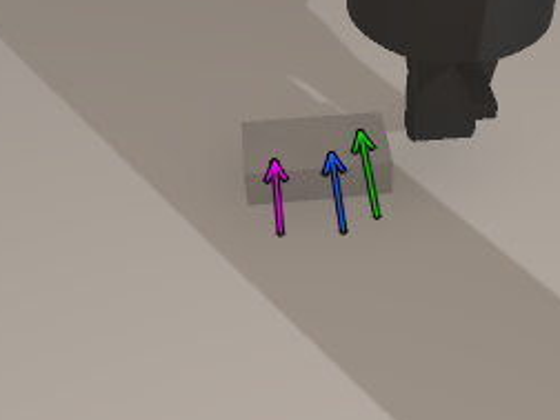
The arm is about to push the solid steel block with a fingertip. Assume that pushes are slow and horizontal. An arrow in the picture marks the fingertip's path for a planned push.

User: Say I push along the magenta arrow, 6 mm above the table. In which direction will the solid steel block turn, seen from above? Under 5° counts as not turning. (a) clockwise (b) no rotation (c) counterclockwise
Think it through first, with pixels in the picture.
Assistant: The push goes from [280, 233] to [274, 162].
In the picture, it goes mostly up.
The center of mass is at [316, 157].
The push's line passes left of the center of mass.
Pushing up, left of the center of mass, turns it clockwise.
Answer: a
